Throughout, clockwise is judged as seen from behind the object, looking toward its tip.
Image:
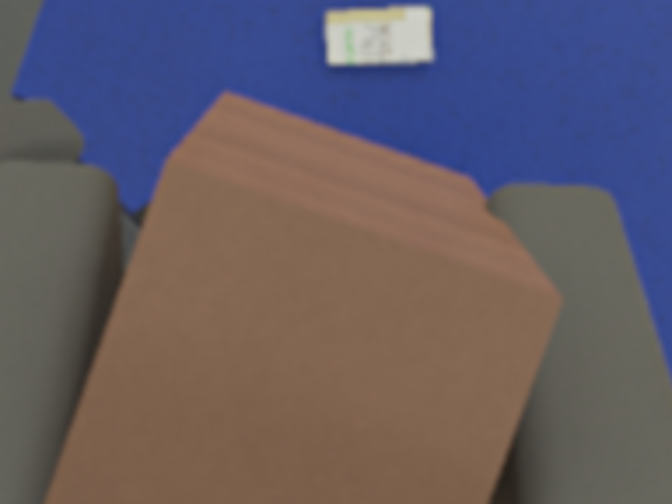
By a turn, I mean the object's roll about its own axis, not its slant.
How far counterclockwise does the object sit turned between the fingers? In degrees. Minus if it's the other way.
-17

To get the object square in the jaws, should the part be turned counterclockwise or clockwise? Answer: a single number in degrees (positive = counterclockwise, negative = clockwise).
+17

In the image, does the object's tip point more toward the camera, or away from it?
away
